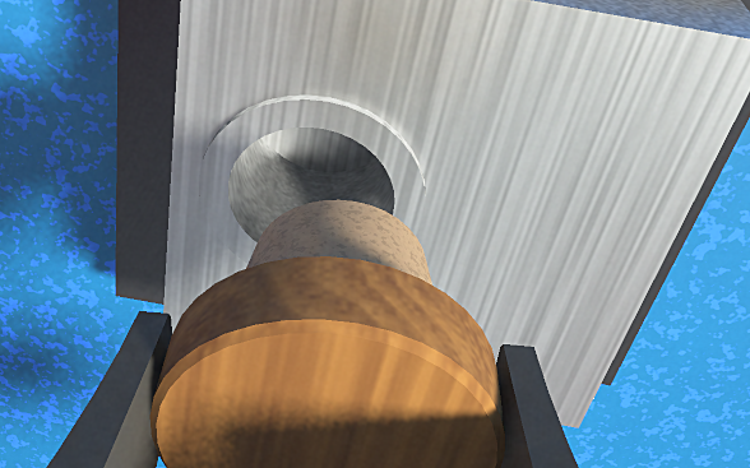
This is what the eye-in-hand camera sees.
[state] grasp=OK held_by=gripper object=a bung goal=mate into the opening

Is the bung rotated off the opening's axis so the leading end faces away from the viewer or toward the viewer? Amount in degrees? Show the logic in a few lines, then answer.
Leading end at (339,268)
30 mm back along its center line: (325,434)
If it were straight, that would be at (319,430)
The difference has a component of 2.6 px away from the viewer
At about 5.29 px/mm, that's 2.6 / 5.29 = 0.5 mm
Its rear end leans asin(0.5 / 30) = 1° that way, so its leading end points toward the viewer
So: 1° toward
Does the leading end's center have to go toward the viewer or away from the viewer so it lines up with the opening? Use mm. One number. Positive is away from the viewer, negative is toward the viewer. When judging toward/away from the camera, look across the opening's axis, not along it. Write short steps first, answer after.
Leading end at (339,268), opening at (310,198)
Gap along the axis ≈ 29.6 mm
Pushed straight in, it lands at (352,159)
Its miss has a component of 45.2 px toward the viewer
Scale that way ≈ 4.45 px/mm
Offset = 45.2 / 4.45 = 10.2 mm
So: 10.2
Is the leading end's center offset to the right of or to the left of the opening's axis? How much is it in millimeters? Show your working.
Leading end at (339,268), opening at (310,198)
Gap along the axis ≈ 29.6 mm
Pushed straight in, it lands at (352,159)
Its miss has a component of 35.8 px to the right
Scale that way ≈ 5.46 px/mm
Offset = 35.8 / 5.46 = 6.6 mm
So: 6.6 mm right
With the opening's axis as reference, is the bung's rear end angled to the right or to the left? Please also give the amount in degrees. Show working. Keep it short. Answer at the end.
Leading end at (339,268)
30 mm back along its center line: (325,434)
If it were straight, that would be at (319,430)
The difference has a component of 6.6 px to the right
At about 8.22 px/mm, that's 6.6 / 8.22 = 0.8 mm
Its rear end leans asin(0.8 / 30) = 2° that way, so its leading end points to the left
So: 2° right
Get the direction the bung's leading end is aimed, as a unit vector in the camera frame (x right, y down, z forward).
[0.08, -0.58, 0.81]
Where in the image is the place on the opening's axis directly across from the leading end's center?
(290,309)
